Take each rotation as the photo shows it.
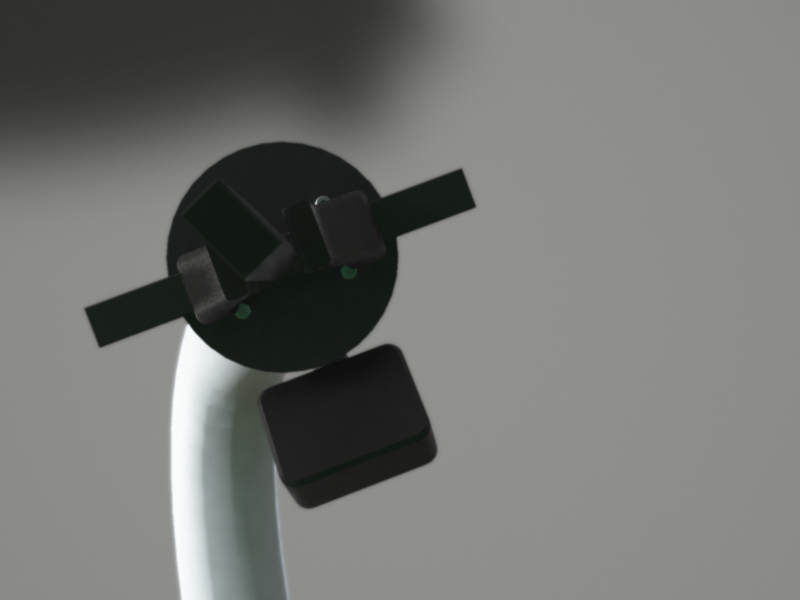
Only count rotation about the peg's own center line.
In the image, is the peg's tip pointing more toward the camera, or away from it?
Toward
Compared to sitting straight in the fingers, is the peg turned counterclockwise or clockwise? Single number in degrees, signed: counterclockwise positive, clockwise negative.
24
